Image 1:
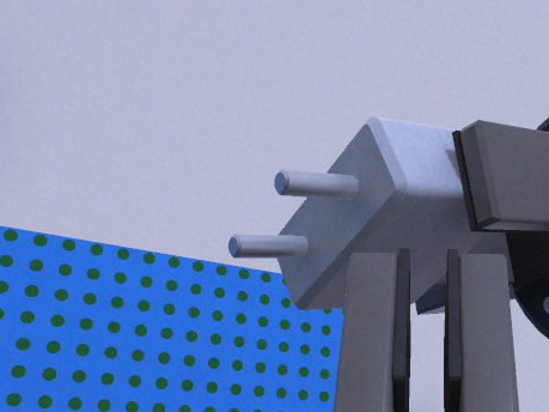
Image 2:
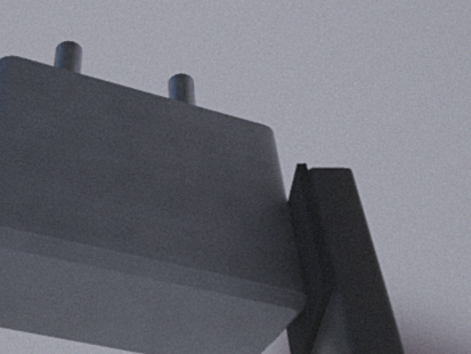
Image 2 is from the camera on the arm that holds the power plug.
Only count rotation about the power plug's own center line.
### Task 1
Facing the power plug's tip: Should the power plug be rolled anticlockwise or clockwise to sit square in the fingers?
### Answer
Clockwise
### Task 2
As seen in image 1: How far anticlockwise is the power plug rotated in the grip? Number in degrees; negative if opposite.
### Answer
19
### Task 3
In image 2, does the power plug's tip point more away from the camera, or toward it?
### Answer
Away
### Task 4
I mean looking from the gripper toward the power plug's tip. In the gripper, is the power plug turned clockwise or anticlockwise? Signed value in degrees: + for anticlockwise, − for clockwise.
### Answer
-19
